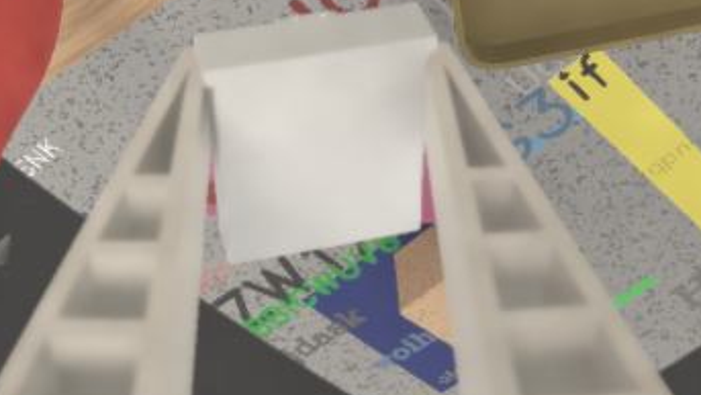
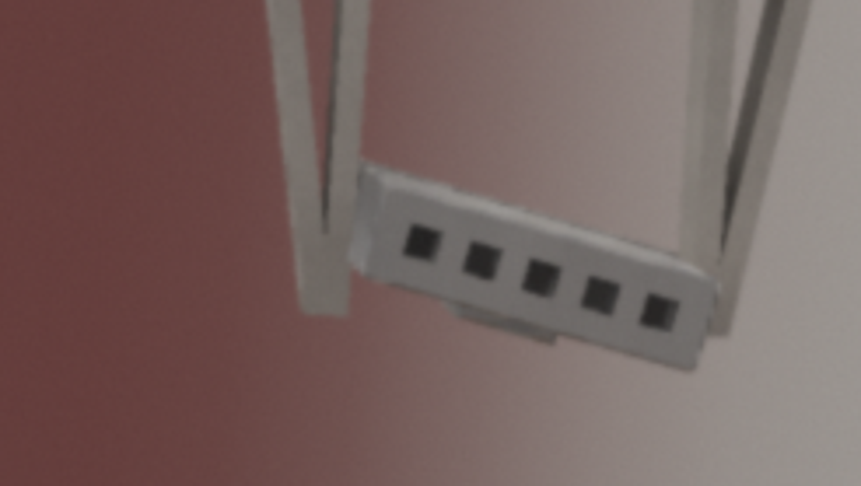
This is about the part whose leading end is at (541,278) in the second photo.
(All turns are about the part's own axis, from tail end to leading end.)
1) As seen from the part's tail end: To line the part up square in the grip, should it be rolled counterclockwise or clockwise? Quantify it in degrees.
Clockwise, 13.0 degrees

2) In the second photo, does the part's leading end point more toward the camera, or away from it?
Toward

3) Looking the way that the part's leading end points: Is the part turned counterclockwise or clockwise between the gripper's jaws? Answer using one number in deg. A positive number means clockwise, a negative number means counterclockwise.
-13.0
